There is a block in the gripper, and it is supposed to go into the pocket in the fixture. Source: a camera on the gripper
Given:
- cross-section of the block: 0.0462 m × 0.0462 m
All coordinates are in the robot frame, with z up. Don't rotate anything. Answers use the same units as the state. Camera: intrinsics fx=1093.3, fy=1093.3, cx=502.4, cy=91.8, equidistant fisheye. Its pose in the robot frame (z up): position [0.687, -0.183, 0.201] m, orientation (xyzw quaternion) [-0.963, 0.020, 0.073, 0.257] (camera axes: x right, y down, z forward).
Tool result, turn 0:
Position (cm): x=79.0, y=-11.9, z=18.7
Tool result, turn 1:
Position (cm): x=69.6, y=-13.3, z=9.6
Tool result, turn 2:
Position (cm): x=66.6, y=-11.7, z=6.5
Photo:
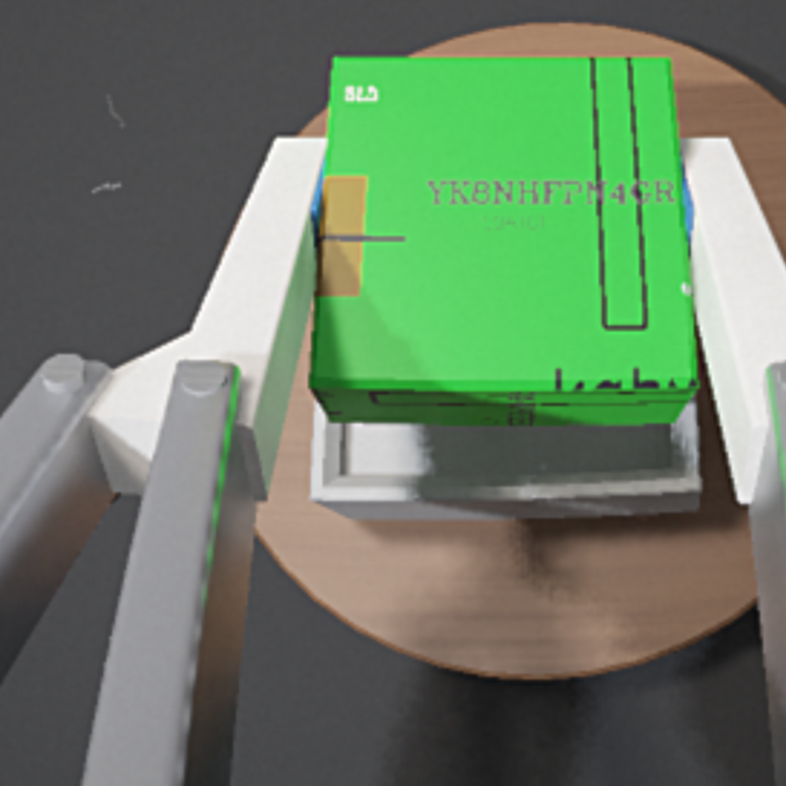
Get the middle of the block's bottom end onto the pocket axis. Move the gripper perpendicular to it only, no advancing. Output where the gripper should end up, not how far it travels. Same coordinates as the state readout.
x=66.3, y=-11.9, z=6.5

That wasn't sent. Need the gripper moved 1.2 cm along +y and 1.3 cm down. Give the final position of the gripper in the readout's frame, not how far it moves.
x=66.6, y=-10.5, z=5.2
